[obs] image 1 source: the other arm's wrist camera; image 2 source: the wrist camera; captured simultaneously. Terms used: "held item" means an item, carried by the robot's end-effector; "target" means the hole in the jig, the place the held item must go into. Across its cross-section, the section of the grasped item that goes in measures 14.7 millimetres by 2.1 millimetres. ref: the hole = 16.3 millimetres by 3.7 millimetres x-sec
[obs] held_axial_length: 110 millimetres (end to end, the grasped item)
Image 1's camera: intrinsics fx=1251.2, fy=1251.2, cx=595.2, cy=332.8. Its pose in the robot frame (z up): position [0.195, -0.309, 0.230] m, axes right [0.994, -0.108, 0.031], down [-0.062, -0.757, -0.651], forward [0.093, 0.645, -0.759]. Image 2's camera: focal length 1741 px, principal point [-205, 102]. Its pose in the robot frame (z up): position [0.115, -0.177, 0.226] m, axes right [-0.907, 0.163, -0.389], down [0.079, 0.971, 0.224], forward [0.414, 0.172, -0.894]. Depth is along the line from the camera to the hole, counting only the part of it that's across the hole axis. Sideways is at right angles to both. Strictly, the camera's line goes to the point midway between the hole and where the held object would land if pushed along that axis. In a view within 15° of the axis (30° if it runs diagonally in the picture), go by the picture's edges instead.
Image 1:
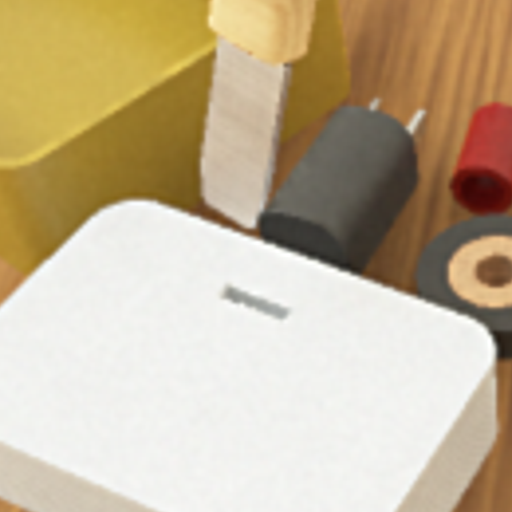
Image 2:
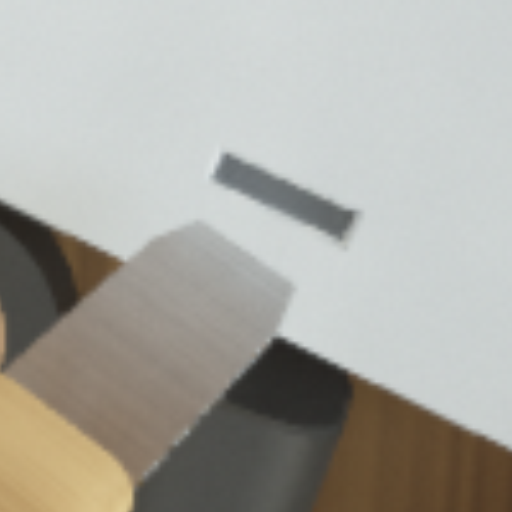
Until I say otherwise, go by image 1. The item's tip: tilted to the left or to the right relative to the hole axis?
Left
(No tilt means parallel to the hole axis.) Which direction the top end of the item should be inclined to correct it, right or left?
It should be inclined to the left.
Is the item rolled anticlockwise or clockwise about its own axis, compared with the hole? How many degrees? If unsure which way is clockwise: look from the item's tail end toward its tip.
Clockwise, 5.4°
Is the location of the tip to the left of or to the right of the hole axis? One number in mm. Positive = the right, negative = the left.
-1
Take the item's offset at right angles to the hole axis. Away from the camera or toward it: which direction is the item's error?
Toward the camera.
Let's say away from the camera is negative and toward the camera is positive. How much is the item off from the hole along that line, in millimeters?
+2 mm
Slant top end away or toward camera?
toward
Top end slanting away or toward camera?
away
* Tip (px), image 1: [228, 214]
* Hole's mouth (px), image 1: [255, 301]
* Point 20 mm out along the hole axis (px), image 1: [238, 235]
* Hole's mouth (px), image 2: [281, 197]
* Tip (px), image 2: [245, 255]
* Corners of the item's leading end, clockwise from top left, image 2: [199, 218], [296, 286], [291, 293], [195, 226]
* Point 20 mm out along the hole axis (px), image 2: [254, 249]
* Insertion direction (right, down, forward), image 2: [0.39, -0.22, 0.89]
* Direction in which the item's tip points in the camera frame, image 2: [0.61, -0.36, 0.70]
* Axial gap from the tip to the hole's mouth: 27 mm
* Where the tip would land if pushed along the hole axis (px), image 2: [283, 183]
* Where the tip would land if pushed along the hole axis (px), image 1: [253, 307]
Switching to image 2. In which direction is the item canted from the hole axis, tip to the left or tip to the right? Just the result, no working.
Right
